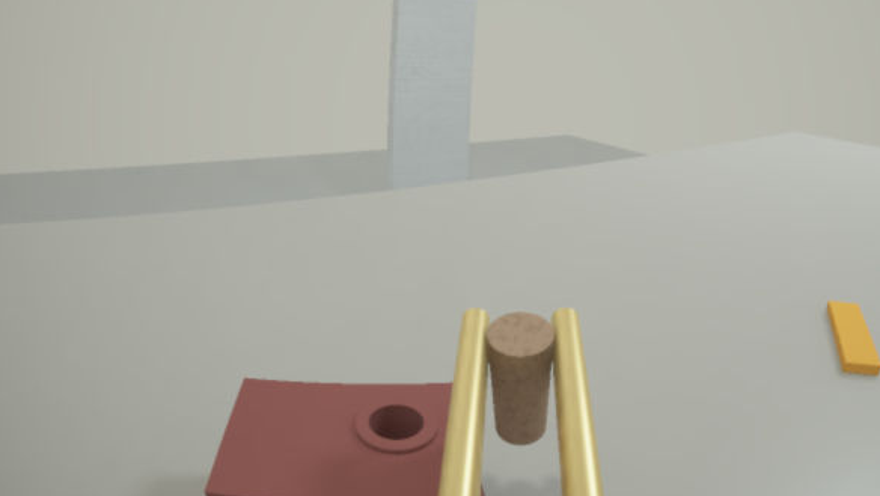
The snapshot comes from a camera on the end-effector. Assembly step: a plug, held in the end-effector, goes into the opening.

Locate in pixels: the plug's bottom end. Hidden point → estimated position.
[520, 425]
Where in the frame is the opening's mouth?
[396, 421]
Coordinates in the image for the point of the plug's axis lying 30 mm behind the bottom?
[520, 352]
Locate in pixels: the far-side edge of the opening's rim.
[399, 404]
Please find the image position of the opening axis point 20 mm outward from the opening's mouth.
[392, 367]
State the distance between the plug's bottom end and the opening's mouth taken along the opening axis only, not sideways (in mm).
3.1 mm
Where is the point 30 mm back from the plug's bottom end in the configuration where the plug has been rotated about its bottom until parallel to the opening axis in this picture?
[528, 338]
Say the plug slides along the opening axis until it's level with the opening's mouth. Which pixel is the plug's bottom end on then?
[520, 433]
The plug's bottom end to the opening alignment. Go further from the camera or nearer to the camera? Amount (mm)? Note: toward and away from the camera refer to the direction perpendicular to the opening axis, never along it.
further, 3.6 mm
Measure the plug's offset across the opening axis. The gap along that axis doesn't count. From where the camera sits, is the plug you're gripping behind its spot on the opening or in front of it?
In front
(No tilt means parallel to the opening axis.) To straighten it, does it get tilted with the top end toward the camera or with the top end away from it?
Top away
